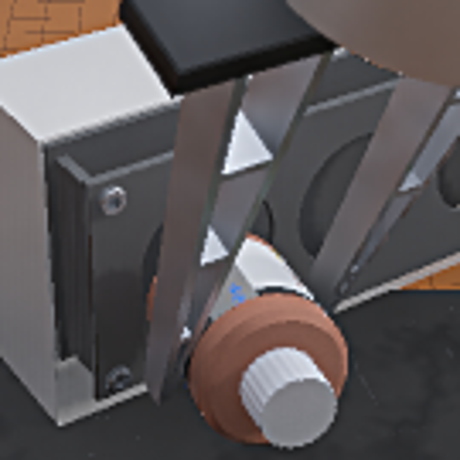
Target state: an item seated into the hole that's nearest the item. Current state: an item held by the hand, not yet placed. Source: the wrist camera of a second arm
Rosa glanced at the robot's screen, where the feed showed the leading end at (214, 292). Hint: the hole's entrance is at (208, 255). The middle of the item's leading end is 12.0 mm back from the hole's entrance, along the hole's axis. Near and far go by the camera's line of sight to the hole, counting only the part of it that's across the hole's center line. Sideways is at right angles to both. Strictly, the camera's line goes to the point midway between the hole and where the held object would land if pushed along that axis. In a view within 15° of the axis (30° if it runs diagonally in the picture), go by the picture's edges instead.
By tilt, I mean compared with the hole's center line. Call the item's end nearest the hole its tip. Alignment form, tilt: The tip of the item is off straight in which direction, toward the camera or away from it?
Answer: The tip is off straight by 14° away from the camera.

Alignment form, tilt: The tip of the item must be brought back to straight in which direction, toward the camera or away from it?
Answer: The tip must be brought back 14° toward the camera.

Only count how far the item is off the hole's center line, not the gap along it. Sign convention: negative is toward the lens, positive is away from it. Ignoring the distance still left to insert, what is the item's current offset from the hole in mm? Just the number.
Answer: -2.6

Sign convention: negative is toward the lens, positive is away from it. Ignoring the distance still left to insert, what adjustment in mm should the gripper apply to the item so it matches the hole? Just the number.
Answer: 2.6

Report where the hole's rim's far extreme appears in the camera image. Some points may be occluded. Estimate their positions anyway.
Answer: (247, 290)

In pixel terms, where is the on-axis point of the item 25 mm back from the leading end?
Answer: (251, 345)

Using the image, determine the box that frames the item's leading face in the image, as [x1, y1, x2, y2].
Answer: [153, 234, 274, 348]

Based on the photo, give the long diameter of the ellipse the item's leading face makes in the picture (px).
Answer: 128

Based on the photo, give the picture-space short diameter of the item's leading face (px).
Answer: 105

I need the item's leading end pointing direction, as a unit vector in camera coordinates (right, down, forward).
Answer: [-0.38, -0.42, 0.82]

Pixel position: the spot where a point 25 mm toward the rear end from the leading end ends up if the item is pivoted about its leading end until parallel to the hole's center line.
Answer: (276, 348)

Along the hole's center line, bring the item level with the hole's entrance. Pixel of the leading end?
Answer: (187, 267)

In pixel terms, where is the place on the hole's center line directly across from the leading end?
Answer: (236, 279)
